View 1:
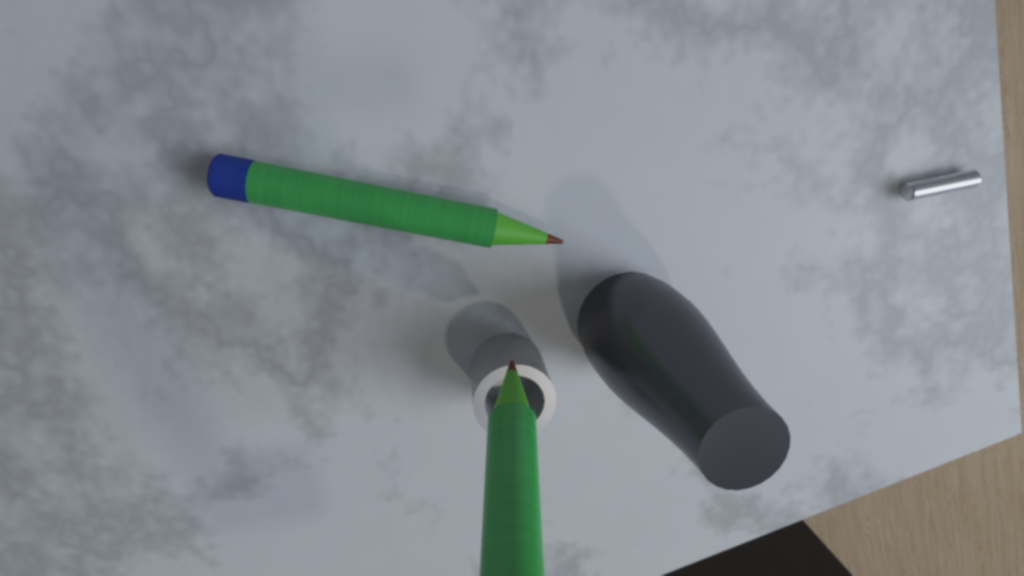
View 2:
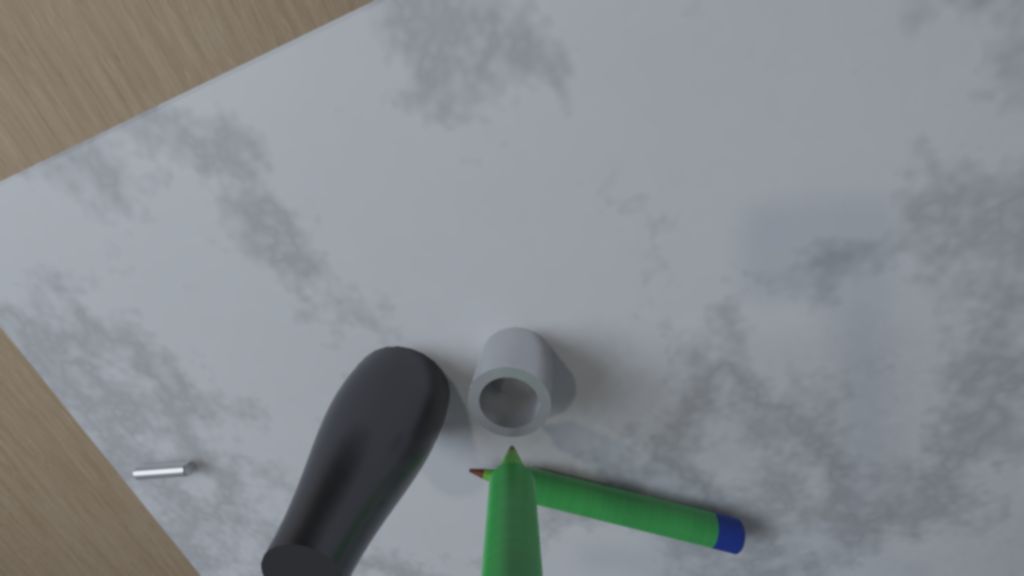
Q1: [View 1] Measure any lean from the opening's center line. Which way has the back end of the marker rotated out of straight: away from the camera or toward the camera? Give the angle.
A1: Away from the camera, 14°
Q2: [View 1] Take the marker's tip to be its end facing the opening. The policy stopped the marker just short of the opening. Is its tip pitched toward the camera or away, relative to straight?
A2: Its tip is pitched toward the camera.
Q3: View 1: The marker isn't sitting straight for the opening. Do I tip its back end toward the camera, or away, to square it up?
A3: Toward
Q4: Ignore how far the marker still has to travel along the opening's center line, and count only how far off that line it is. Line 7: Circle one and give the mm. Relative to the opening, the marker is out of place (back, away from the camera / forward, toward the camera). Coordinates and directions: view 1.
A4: Forward, toward the camera, 19 mm
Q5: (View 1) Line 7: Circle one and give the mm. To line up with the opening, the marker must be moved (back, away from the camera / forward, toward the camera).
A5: Back, away from the camera, 19 mm
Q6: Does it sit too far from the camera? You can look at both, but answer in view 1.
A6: No.
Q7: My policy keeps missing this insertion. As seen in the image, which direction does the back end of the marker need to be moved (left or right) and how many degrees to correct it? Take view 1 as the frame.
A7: Right, 9 degrees
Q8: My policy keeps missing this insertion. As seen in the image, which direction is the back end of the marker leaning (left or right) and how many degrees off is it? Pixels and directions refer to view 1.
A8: Left, 9 degrees
